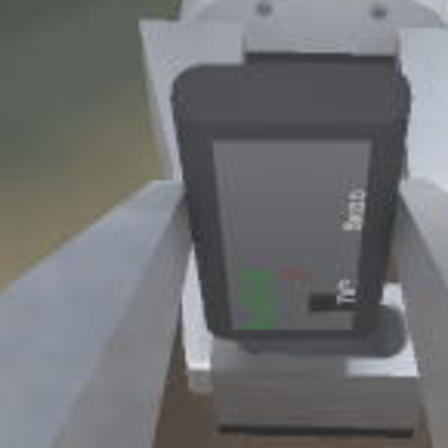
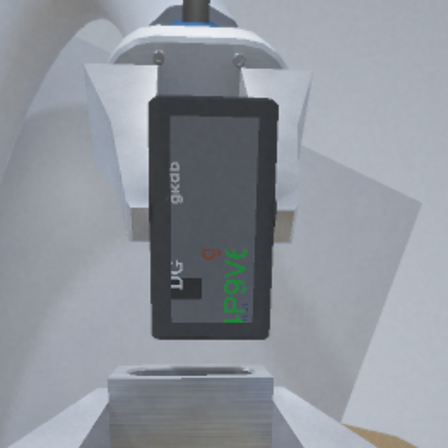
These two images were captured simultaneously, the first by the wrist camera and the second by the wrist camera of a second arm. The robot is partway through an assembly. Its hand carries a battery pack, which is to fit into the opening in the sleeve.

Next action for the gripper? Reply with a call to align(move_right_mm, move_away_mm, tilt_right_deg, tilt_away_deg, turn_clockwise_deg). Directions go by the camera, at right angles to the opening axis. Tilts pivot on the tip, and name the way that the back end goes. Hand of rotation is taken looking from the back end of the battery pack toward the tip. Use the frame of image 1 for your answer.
align(5.8, 3.5, 1, 0, 2)
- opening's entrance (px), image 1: x=320, y=326
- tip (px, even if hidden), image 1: x=292, y=316
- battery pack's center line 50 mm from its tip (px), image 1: x=291, y=145
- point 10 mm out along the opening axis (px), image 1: x=321, y=301
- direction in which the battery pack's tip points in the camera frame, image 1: [-0.01, 0.60, 0.80]
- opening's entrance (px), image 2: x=190, y=370
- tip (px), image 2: x=210, y=338
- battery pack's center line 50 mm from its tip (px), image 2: x=212, y=153
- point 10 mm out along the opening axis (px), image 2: x=190, y=336
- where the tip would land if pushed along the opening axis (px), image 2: x=210, y=368
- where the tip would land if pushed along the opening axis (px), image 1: x=291, y=339
